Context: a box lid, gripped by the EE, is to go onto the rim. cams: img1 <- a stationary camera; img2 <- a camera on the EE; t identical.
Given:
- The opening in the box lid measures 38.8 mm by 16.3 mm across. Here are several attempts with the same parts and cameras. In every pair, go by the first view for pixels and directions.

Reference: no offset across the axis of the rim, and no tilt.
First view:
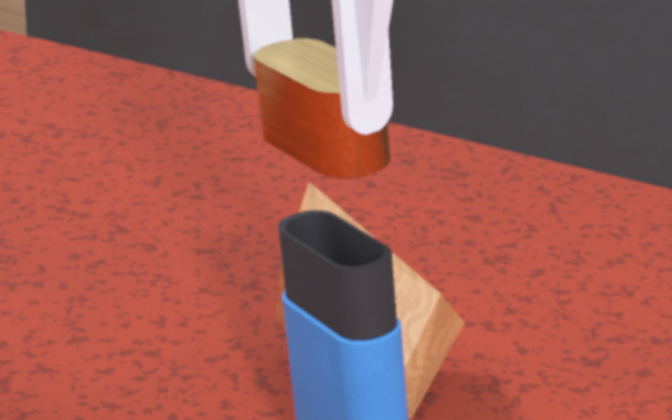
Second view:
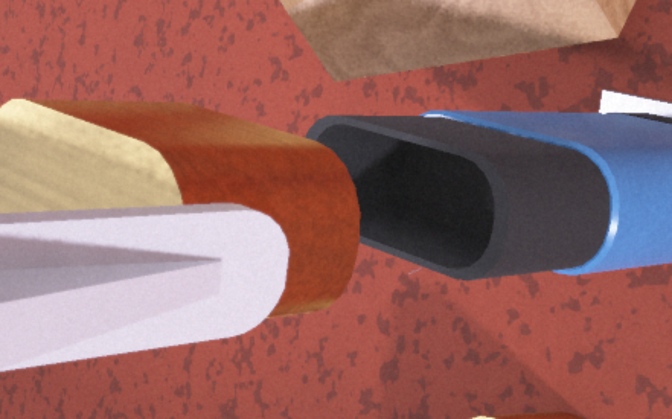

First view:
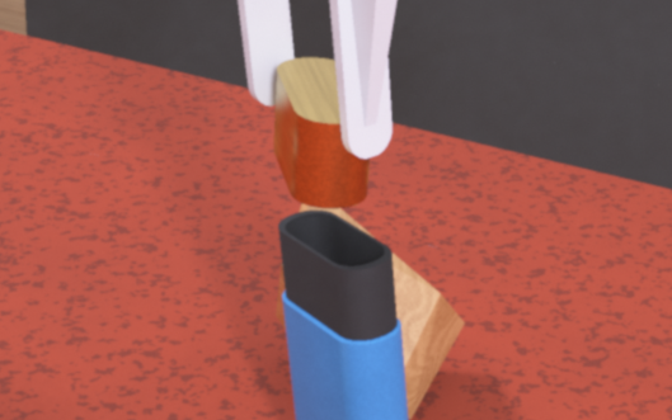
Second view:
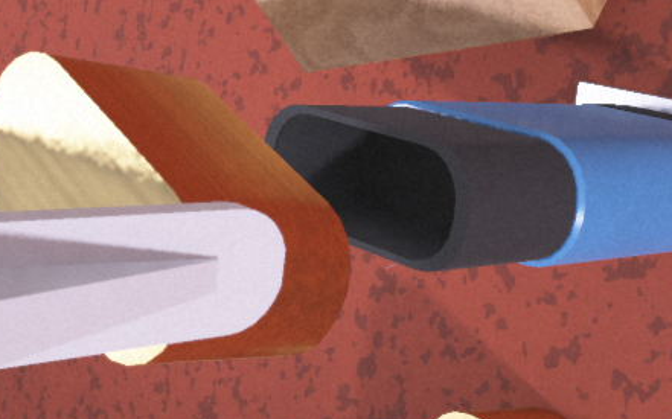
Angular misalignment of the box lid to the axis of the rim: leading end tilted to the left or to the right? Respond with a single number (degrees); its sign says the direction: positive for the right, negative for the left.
-8

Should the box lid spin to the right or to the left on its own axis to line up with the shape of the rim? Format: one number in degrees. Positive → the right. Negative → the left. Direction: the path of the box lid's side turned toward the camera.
21
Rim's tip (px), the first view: (334, 238)

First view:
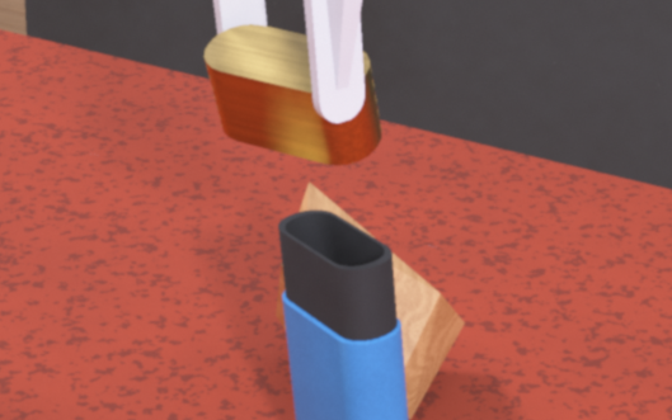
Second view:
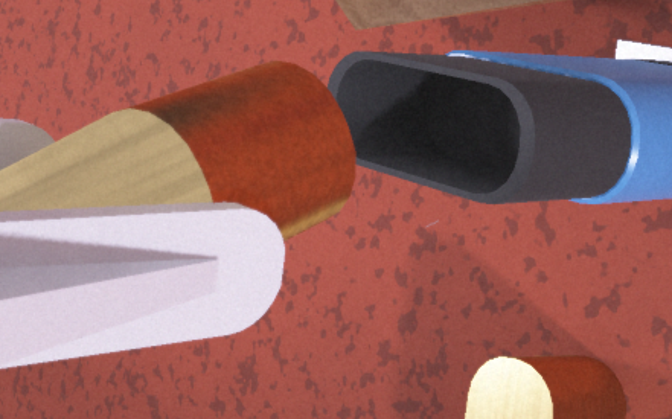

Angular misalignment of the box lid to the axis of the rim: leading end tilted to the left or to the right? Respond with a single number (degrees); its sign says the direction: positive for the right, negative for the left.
5

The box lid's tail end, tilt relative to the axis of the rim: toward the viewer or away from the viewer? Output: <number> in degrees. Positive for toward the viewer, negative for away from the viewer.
17

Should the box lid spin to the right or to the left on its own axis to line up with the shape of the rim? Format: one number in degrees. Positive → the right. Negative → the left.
-27
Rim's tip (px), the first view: (334, 238)
